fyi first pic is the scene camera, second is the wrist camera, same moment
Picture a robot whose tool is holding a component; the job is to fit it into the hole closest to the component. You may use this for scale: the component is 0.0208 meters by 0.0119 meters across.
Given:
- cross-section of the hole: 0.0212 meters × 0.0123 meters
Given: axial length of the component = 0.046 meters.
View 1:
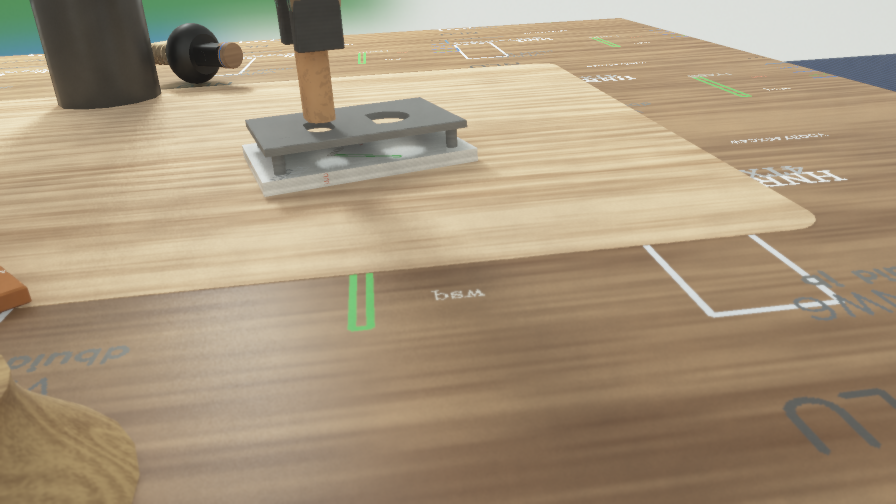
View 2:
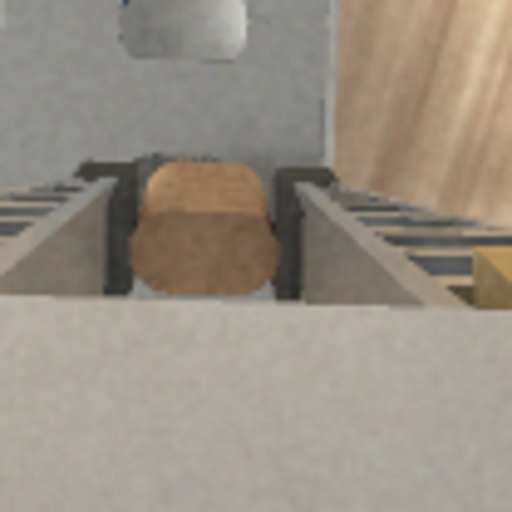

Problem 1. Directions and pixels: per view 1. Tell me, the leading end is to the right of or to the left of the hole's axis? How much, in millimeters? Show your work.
Leading end at (319, 117), hole at (318, 126)
Gap along the axis ≈ 4.7 mm
Pushed straight in, it lands at (320, 128)
Its miss has a component of 1.5 px to the right
Scale that way ≈ 2.33 px/mm
Offset = 1.5 / 2.33 = 0.6 mm
Final answer: 0.6 mm right

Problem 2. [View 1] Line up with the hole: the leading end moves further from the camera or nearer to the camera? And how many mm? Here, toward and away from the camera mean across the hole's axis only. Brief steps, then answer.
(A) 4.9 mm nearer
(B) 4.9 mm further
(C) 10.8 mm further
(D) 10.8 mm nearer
Leading end at (319, 117), hole at (318, 126)
Gap along the axis ≈ 4.7 mm
Pushed straight in, it lands at (320, 128)
Its miss has a component of 2.6 px nearer to the camera
Scale that way ≈ 0.53 px/mm
Offset = 2.6 / 0.53 = 4.9 mm
Final answer: B

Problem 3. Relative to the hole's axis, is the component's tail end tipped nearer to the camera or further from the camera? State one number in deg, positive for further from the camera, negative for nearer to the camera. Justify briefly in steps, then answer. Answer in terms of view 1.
If it were straight, the component would be seen about 78° from end-on
It's seen about 78° from end-on
Its tail end leans 78 - 78 = 0°
Final answer: 0

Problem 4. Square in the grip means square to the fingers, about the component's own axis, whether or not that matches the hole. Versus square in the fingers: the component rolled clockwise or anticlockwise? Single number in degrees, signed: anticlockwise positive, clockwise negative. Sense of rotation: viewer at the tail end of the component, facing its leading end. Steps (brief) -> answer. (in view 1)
Across its leading end, its midline runs from (305, 119) to (332, 116)
Square in the fingers, that would run from (305, 119) to (332, 116)
So it's rolled about 0°
Final answer: 0

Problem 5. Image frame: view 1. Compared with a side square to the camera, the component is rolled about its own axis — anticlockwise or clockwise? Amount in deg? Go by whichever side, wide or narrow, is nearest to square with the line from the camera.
11° anticlockwise

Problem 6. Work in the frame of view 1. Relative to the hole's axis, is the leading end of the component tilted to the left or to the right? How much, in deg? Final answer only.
0°

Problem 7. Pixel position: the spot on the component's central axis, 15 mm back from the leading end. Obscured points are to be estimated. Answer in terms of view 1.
(314, 82)

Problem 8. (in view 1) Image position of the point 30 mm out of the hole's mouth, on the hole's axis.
(309, 56)

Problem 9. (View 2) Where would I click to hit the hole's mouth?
(179, 188)

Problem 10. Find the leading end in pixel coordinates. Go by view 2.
(205, 194)

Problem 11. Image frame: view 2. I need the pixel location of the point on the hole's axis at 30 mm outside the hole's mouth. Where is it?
(173, 220)

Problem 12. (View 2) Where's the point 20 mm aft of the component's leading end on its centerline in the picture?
(205, 216)

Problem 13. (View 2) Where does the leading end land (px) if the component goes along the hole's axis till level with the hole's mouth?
(205, 190)

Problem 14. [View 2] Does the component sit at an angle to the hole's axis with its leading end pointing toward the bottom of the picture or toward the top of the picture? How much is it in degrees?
0°
